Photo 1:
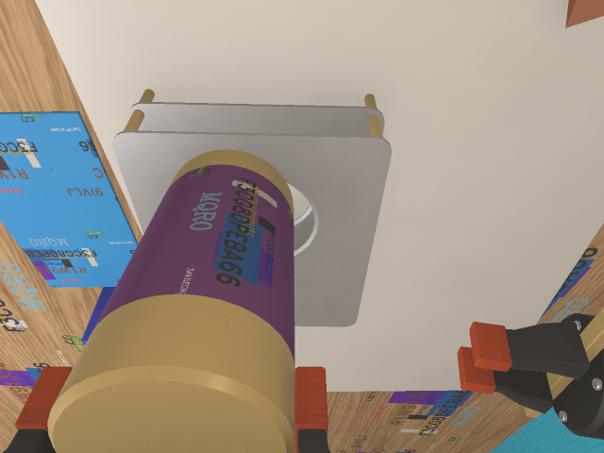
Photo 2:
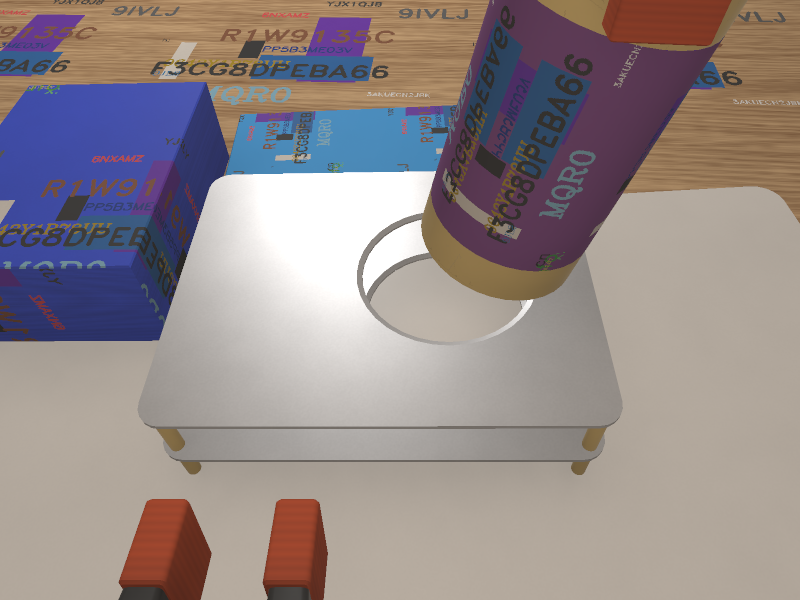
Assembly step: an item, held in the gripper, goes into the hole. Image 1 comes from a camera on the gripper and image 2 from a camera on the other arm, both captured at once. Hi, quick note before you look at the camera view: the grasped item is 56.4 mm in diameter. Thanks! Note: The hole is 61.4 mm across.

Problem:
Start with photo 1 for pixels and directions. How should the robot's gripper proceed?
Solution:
Swing the item's rear end 13 degrees away from the camera, pivoting on its leading end. Shift the item 11 mm right and 16 mm away from the camera. Then guide it straight in.
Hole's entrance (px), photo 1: (253, 222)
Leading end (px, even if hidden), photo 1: (232, 205)
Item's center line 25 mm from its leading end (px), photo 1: (224, 235)
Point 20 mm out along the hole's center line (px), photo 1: (249, 252)
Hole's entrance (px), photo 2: (446, 271)
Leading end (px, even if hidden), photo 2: (495, 241)
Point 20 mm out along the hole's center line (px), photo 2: (448, 231)
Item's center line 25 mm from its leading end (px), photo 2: (520, 190)
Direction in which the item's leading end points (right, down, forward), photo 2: [-0.19, 0.60, 0.77]
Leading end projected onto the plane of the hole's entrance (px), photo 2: (494, 254)
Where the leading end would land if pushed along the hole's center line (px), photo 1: (234, 195)
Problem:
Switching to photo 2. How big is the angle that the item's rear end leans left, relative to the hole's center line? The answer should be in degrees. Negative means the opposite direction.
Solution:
-13
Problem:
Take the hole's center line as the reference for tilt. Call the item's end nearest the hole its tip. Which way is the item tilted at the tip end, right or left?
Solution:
Left
